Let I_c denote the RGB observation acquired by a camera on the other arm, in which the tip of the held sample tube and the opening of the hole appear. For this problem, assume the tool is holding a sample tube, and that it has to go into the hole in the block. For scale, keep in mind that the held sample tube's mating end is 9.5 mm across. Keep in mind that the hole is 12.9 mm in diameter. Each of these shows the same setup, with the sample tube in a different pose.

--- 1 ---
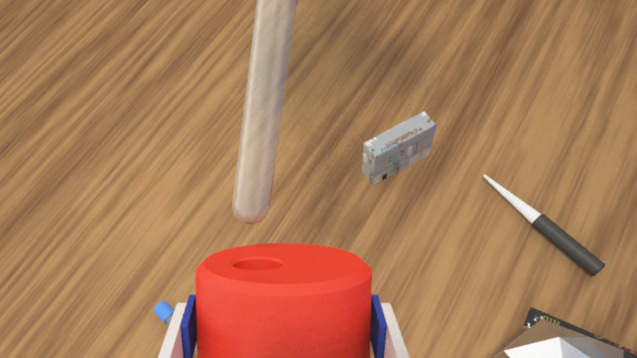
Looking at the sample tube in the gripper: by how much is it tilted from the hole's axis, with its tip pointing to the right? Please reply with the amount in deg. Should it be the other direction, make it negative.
-8

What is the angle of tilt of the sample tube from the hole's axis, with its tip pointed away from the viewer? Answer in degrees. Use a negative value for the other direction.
+3

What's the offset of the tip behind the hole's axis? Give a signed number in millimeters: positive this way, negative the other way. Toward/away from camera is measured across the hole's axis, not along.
-3.7
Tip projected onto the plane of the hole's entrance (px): (249, 266)

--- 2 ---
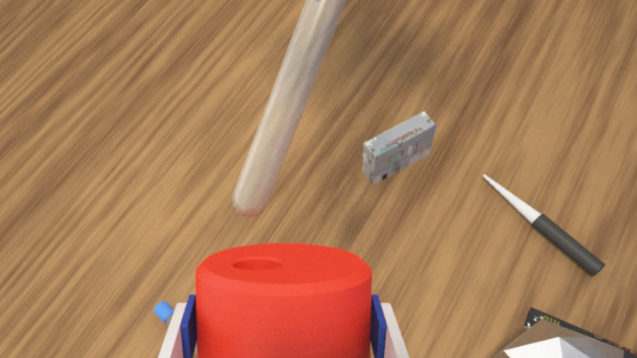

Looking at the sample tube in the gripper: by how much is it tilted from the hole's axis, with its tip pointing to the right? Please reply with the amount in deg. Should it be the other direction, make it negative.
-21

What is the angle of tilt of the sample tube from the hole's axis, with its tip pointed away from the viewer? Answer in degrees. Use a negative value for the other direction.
+3

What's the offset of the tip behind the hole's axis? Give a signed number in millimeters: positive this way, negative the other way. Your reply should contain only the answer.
+3.7
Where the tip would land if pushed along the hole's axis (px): (244, 259)

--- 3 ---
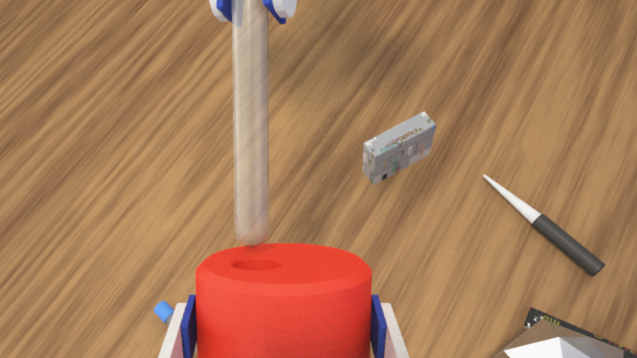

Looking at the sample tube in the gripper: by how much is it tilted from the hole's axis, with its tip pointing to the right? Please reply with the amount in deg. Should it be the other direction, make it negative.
0

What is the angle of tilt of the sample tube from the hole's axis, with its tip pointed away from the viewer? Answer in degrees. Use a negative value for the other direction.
0

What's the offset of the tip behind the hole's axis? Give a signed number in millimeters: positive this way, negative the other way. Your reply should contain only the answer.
+6.7
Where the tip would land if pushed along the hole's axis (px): (252, 256)

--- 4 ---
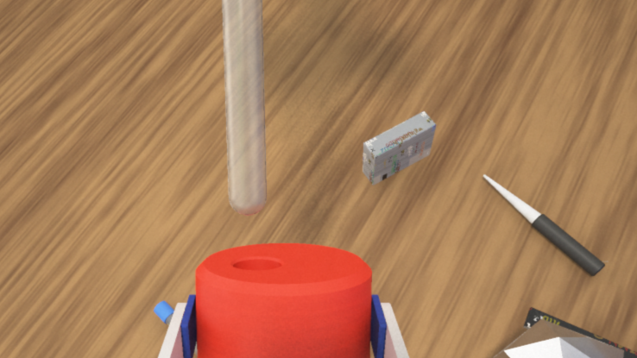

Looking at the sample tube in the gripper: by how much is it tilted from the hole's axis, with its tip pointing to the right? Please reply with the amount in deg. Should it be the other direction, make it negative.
+1

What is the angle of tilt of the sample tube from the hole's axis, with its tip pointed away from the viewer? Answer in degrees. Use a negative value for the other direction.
0

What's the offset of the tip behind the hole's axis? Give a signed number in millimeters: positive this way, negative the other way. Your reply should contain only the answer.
-6.1
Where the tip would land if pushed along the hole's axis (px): (248, 269)

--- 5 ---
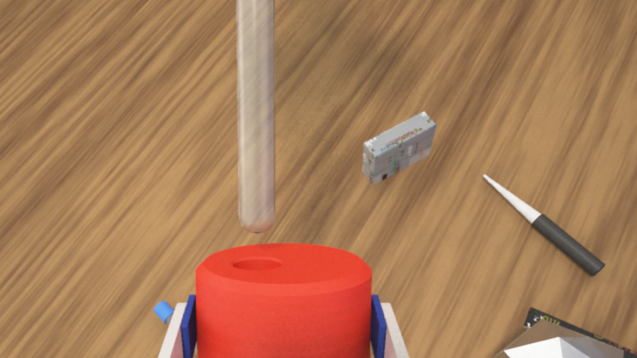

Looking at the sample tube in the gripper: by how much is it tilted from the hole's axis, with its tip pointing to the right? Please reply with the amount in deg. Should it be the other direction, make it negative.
0

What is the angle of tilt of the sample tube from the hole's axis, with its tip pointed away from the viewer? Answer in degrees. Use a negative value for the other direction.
0

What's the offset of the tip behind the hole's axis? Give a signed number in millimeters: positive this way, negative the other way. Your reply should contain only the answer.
0.0
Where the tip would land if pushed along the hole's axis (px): (257, 263)

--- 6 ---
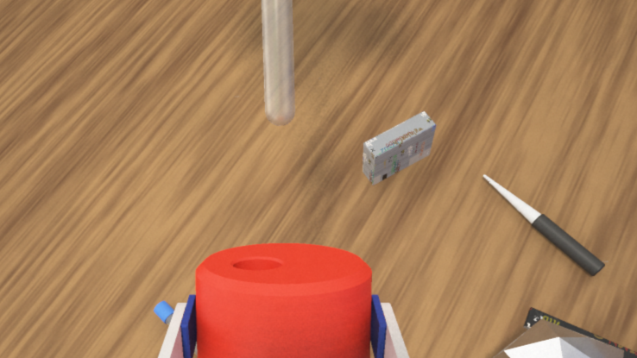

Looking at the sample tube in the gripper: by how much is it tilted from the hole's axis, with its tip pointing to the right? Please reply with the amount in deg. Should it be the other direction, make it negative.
+2

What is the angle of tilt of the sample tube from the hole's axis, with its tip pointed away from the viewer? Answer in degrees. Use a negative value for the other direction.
-1

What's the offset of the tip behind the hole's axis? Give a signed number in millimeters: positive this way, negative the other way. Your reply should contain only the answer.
+33.9
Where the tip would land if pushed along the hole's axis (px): (280, 236)

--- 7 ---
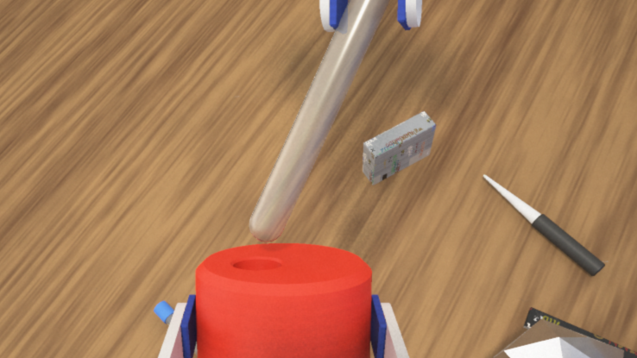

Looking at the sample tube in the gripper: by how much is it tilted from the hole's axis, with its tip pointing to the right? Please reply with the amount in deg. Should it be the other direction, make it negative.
-25

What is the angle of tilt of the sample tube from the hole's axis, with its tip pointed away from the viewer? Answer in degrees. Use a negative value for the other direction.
0

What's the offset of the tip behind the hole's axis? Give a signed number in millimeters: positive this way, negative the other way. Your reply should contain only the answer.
+4.1
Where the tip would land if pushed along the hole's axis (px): (259, 259)

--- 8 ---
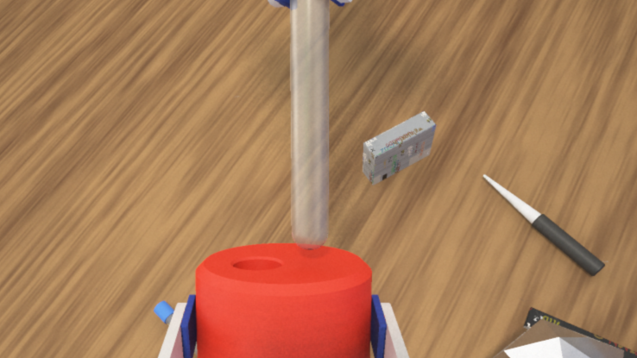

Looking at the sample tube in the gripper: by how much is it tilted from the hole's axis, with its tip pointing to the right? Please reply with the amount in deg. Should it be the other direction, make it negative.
0

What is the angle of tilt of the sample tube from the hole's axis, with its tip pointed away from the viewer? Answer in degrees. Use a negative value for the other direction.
0

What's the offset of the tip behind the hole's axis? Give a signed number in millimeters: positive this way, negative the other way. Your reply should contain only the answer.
-2.8
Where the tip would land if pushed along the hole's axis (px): (309, 265)
